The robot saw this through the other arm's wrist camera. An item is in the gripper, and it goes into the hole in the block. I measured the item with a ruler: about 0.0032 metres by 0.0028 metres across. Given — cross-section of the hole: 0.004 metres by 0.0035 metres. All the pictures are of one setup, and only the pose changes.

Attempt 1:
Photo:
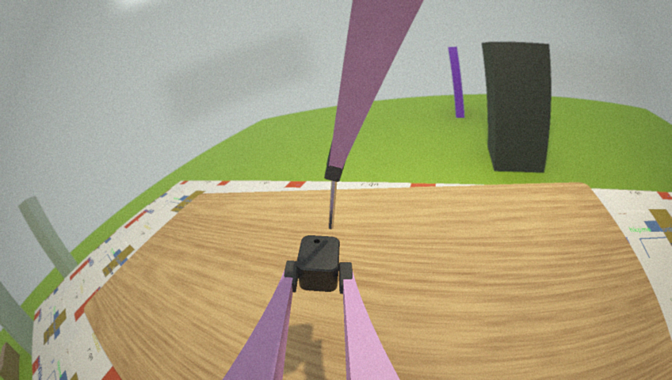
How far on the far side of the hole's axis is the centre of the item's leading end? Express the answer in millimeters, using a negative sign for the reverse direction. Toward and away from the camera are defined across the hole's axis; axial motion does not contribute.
4

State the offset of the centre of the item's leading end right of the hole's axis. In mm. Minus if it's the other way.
8

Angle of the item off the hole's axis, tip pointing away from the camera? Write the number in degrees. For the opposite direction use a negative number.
0
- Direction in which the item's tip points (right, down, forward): [-0.07, 0.84, 0.54]

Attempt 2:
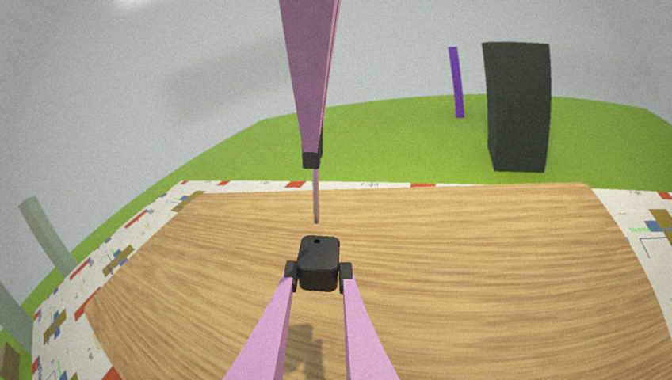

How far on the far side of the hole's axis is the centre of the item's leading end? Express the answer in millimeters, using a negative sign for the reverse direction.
0

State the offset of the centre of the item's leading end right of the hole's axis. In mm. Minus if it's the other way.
0

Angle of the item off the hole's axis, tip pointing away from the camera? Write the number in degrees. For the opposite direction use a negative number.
0
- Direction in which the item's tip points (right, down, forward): [-0.03, 0.84, 0.53]

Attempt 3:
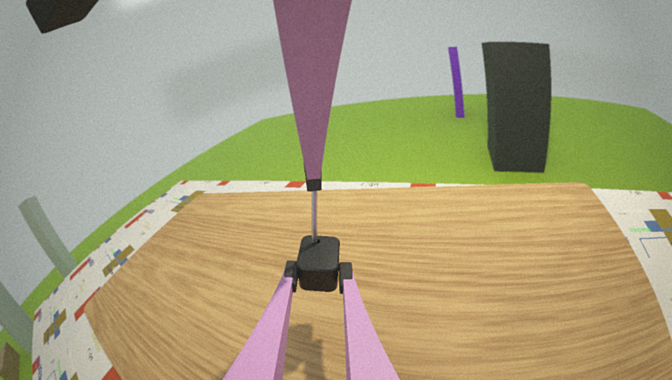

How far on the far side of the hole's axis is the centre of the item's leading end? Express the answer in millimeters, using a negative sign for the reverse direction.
-2

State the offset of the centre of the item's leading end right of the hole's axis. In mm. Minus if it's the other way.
-1

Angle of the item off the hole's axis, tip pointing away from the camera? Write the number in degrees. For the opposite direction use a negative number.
-12
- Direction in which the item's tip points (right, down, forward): [-0.04, 0.94, 0.34]

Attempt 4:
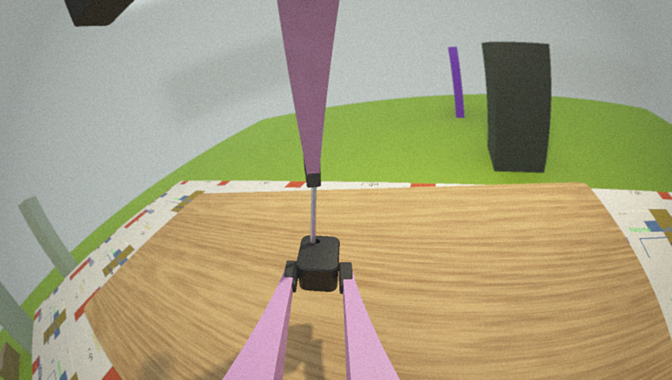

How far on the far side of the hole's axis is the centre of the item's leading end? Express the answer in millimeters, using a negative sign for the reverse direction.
-2

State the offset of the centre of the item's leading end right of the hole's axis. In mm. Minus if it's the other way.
-2

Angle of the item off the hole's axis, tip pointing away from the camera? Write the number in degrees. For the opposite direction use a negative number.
-18
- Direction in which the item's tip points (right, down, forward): [-0.05, 0.97, 0.24]

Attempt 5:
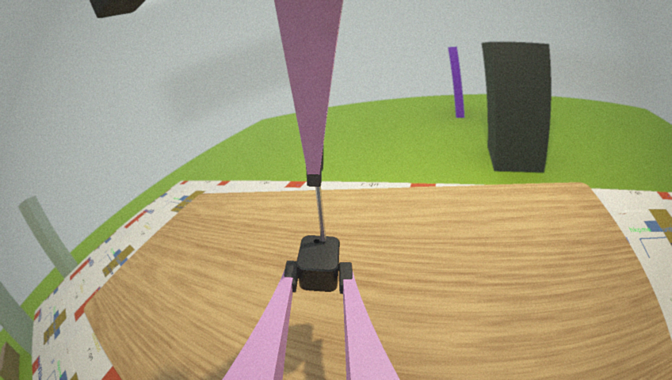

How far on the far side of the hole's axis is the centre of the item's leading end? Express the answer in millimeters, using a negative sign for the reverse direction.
0

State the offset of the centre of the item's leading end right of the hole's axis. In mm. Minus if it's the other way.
4

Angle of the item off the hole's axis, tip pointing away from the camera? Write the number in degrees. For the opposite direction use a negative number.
-21
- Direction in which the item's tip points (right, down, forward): [0.09, 0.98, 0.20]

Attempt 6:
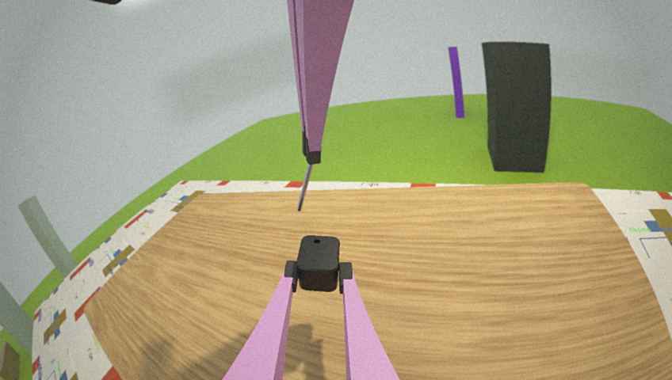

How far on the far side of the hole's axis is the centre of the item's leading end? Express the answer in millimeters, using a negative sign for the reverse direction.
26

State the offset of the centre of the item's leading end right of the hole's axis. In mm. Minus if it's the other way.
-10

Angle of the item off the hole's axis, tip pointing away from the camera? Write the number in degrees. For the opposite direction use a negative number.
-5
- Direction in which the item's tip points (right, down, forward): [-0.28, 0.87, 0.41]

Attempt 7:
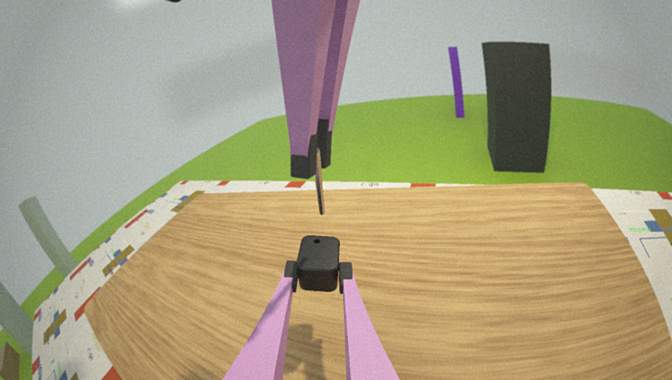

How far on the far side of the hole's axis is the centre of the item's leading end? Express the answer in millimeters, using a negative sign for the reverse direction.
-1

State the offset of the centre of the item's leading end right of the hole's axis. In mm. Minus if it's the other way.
3

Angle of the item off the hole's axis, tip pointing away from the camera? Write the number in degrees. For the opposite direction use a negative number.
25
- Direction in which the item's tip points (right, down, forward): [0.00, 0.54, 0.84]

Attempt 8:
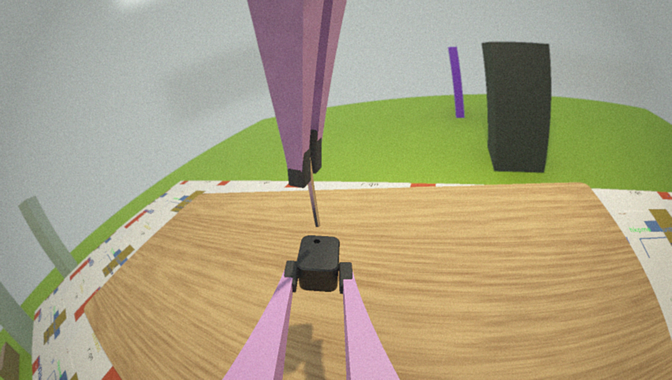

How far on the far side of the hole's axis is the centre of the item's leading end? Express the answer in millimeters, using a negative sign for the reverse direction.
-1

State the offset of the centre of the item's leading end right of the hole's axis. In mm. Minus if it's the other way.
1

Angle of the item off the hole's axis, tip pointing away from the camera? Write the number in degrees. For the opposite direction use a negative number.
14
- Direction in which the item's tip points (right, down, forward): [0.04, 0.69, 0.72]
